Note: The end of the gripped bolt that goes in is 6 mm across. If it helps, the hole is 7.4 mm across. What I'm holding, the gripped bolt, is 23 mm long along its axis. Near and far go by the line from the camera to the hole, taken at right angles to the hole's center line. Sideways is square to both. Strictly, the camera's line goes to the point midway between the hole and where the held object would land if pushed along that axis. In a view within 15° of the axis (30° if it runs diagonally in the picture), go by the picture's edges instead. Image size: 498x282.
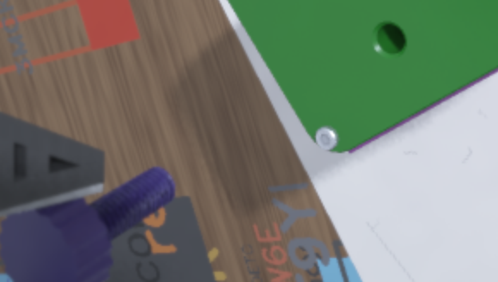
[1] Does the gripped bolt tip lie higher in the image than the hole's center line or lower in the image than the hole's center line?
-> Lower
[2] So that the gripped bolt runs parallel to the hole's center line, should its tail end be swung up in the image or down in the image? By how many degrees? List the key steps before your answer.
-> Tip at x=161, y=184
20 mm back along its center line: x=57, y=248
If it were straight, that would be at x=57, y=248
The difference has a component of 0.0 px down in the image
At about 7.84 px/mm, that's 0.0 / 7.84 = 0.0 mm
Its tail end leans asin(0.0 / 20) = 0° that way
Answer: 0 degrees
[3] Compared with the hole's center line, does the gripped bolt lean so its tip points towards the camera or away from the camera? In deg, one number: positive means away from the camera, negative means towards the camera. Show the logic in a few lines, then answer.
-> Tip at x=161, y=184
20 mm back along its center line: x=57, y=248
If it were straight, that would be at x=57, y=248
The difference has a component of 0.0 px towards the camera
At about 4.82 px/mm, that's 0.0 / 4.82 = 0.0 mm
Its tail end leans asin(0.0 / 20) = 0° that way
Answer: 0
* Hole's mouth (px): x=389, y=40
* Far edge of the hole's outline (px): x=377, y=47
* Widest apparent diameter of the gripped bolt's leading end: 39 px
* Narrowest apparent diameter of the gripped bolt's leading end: 27 px
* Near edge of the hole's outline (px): x=400, y=32
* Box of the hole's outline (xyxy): [375, 25, 403, 55]
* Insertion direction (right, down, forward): [0.49, -0.18, 0.85]
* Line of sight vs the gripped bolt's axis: 48 degrees
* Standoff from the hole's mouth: 81.9 mm
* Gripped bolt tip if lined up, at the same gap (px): x=154, y=182
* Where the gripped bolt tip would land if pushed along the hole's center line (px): x=394, y=40
